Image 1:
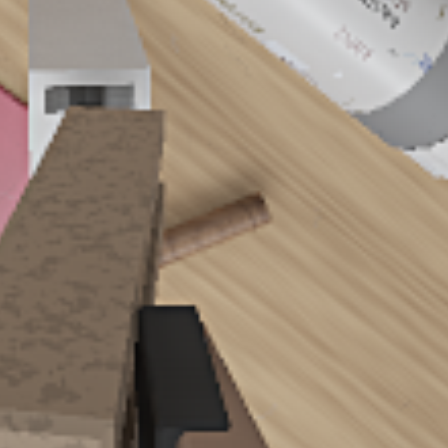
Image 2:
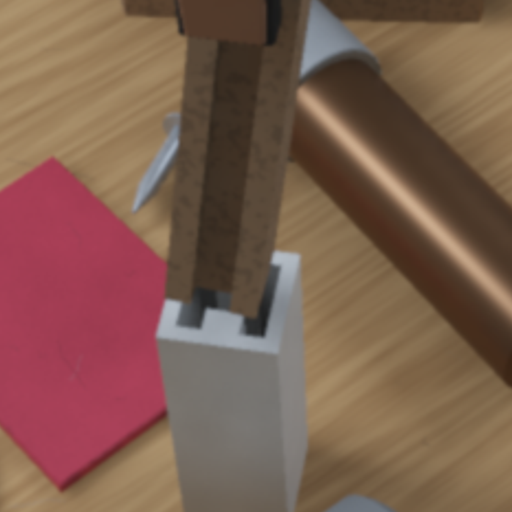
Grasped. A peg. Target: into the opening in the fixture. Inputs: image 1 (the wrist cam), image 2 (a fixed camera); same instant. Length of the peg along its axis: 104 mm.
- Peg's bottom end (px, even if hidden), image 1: (117, 155)
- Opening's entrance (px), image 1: (90, 130)
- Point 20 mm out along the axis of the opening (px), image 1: (96, 174)
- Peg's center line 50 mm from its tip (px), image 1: (85, 266)
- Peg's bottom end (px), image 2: (219, 280)
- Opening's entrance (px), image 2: (228, 295)
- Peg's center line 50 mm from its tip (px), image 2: (242, 89)
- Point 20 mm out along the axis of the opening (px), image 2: (223, 237)
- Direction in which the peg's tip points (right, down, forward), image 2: [-0.09, 0.65, 0.75]
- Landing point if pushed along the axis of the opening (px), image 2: (222, 312)
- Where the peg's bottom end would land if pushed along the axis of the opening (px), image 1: (112, 132)

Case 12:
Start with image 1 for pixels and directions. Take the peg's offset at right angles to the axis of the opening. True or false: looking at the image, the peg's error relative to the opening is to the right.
True

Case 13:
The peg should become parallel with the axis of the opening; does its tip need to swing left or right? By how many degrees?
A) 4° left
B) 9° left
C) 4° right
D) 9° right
B

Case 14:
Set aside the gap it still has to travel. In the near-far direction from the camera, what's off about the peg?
It's too far from the camera.

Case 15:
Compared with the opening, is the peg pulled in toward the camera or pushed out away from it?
Pushed out

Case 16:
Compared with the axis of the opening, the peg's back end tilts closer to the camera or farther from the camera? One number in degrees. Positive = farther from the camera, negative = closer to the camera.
-8

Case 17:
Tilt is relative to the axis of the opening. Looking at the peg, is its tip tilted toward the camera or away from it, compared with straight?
away
